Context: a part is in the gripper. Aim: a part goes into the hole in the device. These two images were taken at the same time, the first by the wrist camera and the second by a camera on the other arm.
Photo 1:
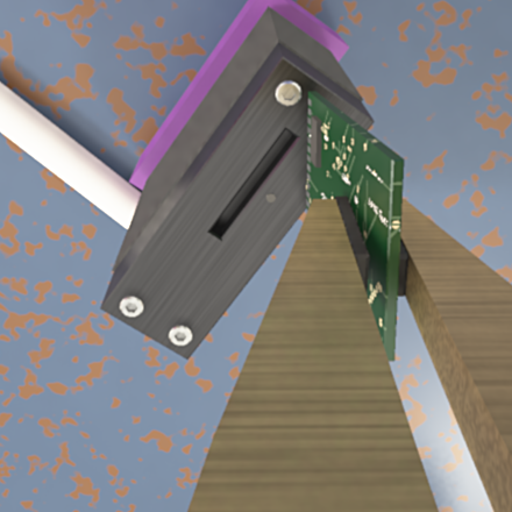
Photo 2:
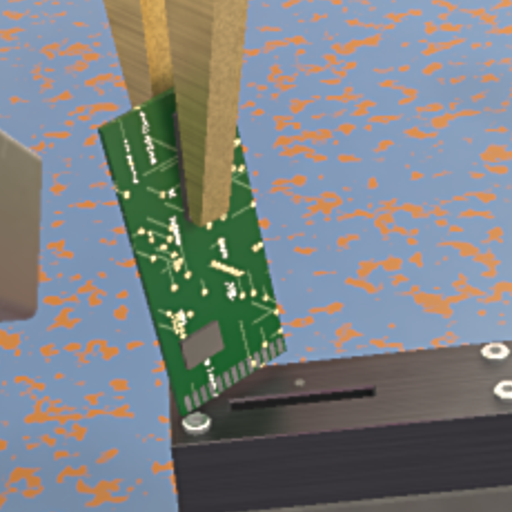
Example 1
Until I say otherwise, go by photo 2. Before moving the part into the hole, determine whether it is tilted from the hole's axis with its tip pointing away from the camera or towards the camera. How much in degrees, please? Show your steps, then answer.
If it were straight, the part would be seen about 55° from end-on
It's seen about 56° from end-on
Its rear end leans 56 - 55 = 1° away from the camera, so its tip points towards the camera
So: towards, 1 deg
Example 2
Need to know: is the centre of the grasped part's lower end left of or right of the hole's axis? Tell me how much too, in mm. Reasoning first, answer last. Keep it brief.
Tip at [233, 382], hole at [301, 398]
Gap along the axis ≈ 1.5 mm
Pushed straight in, it lands at [234, 388]
Its miss has a component of 66.8 px left
Scale that way ≈ 4.95 px/mm
Offset = 66.8 / 4.95 = 13.5 mm
So: left, 13.5 mm
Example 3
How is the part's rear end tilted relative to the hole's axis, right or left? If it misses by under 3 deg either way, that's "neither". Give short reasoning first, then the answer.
Tip at [233, 382]
50 mm back along its center line: [178, 162]
If it were straight, that would be at [210, 157]
The difference has a component of 33.0 px left
At about 5.48 px/mm, that's 33.0 / 5.48 = 6.0 mm
Its rear end leans asin(6.0 / 50) = 7° that way, so its tip points right
So: left
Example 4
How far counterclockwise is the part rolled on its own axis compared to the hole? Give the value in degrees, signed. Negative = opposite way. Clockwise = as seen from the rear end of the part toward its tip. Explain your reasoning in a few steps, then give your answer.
Across its tip, its midline runs from [180, 415] to [284, 349]
Matched to the hole, that would run from [168, 395] to [299, 368]
So it's rolled about 35° counterclockwise
So: 35
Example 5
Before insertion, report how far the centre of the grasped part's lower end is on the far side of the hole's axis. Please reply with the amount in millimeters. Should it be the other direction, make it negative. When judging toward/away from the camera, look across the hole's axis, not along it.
5.5
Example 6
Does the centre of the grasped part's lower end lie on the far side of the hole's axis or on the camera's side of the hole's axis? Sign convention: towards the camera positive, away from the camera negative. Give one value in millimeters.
-5.5
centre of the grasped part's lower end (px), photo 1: [310, 154]
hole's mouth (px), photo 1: [253, 185]
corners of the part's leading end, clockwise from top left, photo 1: [308, 91], [315, 91], [313, 215], [306, 215]
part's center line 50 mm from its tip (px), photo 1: [368, 230]
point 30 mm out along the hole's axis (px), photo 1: [254, 245]
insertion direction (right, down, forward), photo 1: [-0.02, -0.31, 0.95]
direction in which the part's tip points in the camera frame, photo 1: [-0.09, -0.22, 0.97]
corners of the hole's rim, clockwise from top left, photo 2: [229, 400], [372, 386], [374, 395], [230, 409]
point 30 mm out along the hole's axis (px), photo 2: [293, 268]
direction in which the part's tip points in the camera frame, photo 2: [0.23, 0.74, 0.64]
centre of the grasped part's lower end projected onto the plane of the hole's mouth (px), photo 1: [310, 152]
